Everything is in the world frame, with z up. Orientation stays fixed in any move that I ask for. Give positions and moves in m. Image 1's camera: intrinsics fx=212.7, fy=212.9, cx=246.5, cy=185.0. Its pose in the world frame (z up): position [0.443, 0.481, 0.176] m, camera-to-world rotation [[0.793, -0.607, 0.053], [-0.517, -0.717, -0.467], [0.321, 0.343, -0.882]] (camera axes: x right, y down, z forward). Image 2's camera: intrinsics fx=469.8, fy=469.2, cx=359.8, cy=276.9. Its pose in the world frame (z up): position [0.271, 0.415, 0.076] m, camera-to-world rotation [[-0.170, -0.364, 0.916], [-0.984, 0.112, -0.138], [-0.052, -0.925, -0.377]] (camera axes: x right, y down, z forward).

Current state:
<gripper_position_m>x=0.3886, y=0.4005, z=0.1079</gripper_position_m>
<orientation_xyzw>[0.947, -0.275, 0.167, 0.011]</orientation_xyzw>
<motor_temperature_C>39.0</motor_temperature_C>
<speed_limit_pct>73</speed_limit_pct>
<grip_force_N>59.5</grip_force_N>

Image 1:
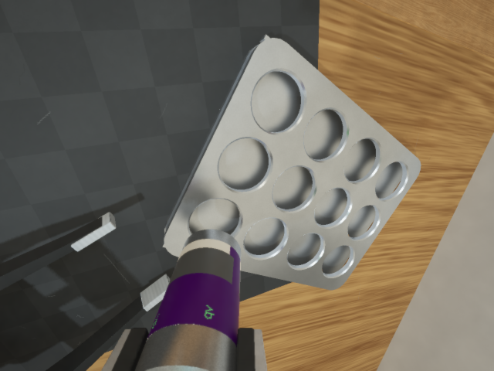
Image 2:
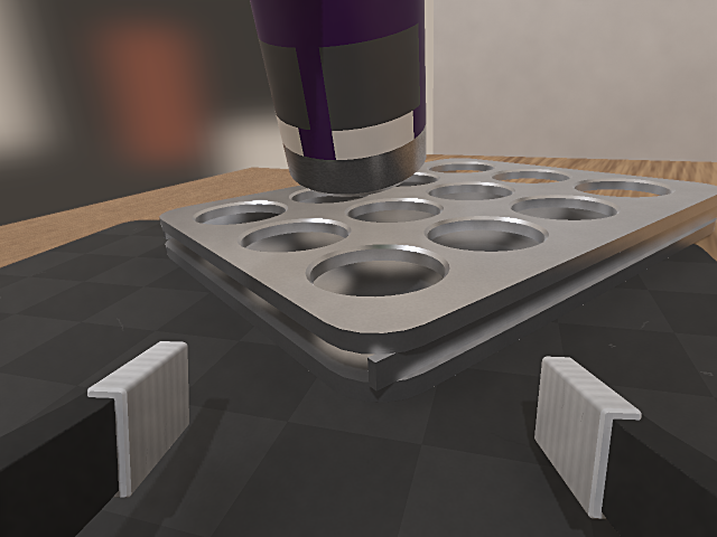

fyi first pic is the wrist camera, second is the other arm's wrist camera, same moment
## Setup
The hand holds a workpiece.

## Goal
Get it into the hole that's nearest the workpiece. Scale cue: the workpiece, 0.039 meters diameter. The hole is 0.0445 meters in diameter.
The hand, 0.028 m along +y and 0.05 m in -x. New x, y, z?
x=0.3386, y=0.4285, z=0.1079
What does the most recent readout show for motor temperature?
39.0 C
